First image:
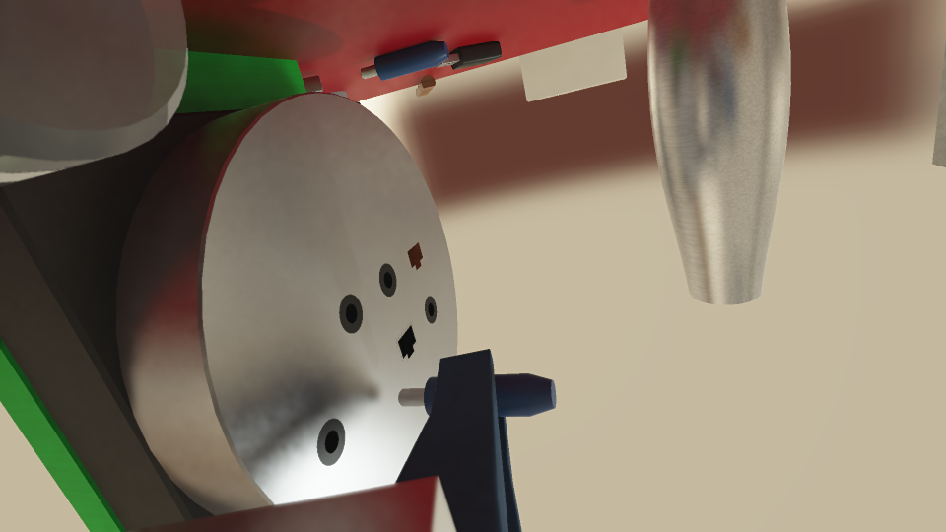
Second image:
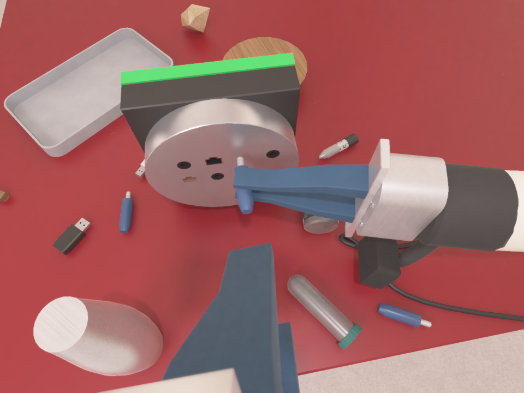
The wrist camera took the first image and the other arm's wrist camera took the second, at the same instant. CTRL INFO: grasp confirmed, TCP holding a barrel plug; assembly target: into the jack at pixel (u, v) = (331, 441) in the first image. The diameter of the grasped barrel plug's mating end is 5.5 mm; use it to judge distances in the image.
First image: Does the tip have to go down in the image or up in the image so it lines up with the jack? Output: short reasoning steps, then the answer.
Tip at (401, 397), jack at (331, 441)
Gap along the axis ≈ 5.1 mm
Pushed straight in, it lands at (387, 397)
Its miss has a component of 43.3 px up in the image
Scale that way ≈ 3.6 px/mm
Offset = 43.3 / 3.6 = 12.0 mm
So: Down
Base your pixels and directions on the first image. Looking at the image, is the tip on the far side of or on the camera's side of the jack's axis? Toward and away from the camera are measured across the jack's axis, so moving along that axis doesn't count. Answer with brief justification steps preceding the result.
The first image: tip at (401, 397), jack at (331, 441)
The second image: tip at (240, 158), jack at (272, 154)
Let g be the gap along the axis, d the offset away from the first image's camera, and s the offset downward in the first image
s ≈ -12.0 mm
In the first image it looks 19.7 mm out along the axis: 0.8 g + 0.6 d + 0.03 s = 19.7
In the second image it looks -1.8 mm out along the axis: 0.83 g - 0.4 d - 0.38 s = -1.8
Solving: g = 5.1 mm, d = 26.6 mm
So: Far side
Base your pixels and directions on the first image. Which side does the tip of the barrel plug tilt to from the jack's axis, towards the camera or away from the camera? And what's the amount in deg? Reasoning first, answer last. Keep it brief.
If it were straight, the barrel plug would be seen about 61° from end-on
It's seen about 61° from end-on
Its back end leans 61 - 61 = 0°
So: 0 deg
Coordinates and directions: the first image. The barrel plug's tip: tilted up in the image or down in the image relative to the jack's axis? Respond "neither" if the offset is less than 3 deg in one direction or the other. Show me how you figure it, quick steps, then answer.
Tip at (401, 397)
30 mm back along its center line: (489, 395)
If it were straight, that would be at (489, 395)
The difference has a component of 0.0 px down in the image
At about 3.47 px/mm, that's 0.0 / 3.47 = 0.0 mm
Its back end leans asin(0.0 / 30) = 0° that way
So: neither
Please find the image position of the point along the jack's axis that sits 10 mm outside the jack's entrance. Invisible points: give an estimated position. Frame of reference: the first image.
(364, 442)
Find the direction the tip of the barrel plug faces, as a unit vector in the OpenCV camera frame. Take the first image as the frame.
[-0.94, 0.12, 0.32]
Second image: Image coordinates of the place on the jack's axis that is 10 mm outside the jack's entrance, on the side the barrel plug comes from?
(274, 163)
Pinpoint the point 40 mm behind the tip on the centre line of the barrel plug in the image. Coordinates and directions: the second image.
(245, 201)
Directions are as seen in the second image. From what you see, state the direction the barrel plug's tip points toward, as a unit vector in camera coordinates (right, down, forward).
[-0.14, -0.88, 0.46]
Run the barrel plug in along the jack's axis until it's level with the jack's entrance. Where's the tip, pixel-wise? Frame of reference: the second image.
(239, 152)
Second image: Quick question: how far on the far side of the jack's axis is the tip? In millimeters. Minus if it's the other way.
-9.5
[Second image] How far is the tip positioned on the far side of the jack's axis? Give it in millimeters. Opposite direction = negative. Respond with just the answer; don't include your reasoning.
-9.5
